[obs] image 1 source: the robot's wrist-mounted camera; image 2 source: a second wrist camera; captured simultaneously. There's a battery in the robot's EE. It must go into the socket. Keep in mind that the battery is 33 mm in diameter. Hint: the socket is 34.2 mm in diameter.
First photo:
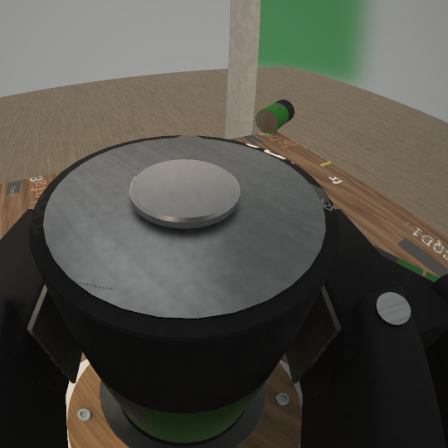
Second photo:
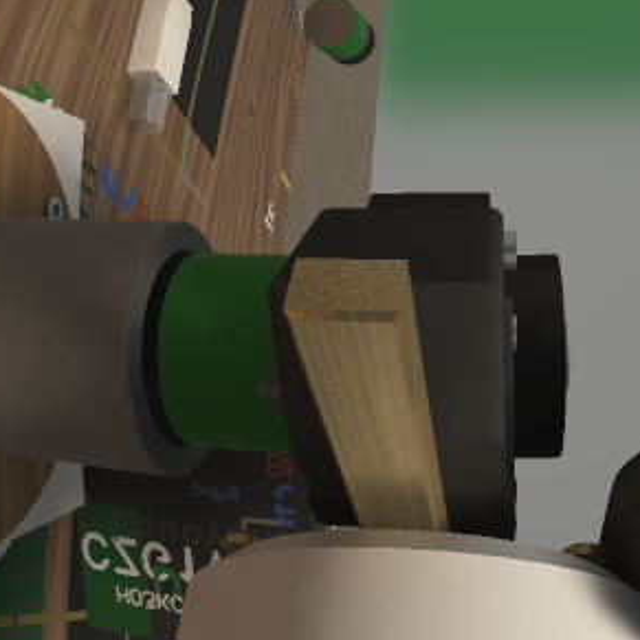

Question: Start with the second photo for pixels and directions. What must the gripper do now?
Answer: It's lined up and straight, so push it straight in.
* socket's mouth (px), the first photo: [183, 387]
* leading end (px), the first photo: [183, 384]
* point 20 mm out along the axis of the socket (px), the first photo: [183, 361]
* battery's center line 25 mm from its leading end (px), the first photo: [183, 346]
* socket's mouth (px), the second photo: [185, 349]
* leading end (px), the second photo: [196, 349]
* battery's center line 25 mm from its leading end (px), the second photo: [337, 355]
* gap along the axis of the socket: 2.0 mm
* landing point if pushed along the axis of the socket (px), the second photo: [186, 348]
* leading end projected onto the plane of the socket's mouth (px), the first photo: [183, 386]
